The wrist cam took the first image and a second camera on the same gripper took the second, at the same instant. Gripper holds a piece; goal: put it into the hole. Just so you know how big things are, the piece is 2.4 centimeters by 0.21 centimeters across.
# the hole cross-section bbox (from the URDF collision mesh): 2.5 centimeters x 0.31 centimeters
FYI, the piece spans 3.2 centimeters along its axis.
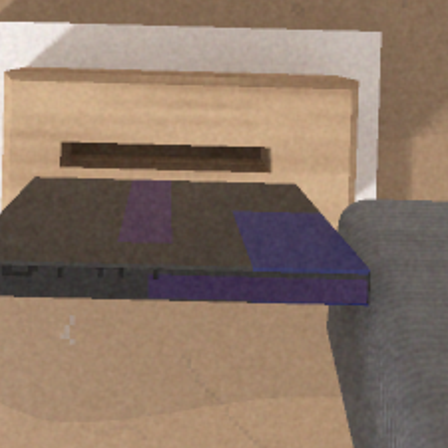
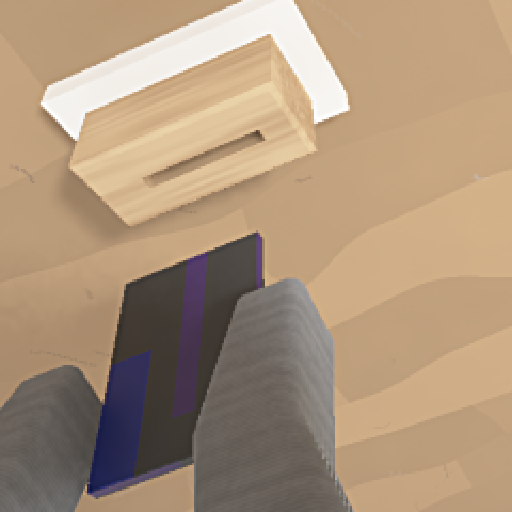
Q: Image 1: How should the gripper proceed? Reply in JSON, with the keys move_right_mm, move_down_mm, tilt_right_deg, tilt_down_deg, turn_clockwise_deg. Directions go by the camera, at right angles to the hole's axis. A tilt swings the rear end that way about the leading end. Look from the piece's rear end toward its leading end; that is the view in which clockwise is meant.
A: {"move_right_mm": 0.0, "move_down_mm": 0.0, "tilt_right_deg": 0, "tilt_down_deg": 0, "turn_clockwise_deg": 0}
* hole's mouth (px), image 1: (166, 157)
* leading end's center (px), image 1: (165, 191)
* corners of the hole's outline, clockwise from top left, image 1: (60, 141), (272, 147), (271, 173), (59, 167)
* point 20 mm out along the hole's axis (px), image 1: (165, 184)
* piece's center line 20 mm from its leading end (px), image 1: (164, 238)
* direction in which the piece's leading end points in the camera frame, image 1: [-0.01, -0.02, 1.00]
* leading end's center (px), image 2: (194, 260)
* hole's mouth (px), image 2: (203, 159)
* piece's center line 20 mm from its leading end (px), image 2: (183, 376)
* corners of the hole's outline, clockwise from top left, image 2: (141, 178), (258, 129), (266, 140), (150, 188)
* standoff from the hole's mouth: 24 mm
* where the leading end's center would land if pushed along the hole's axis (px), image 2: (203, 159)
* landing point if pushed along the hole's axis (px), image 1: (166, 157)
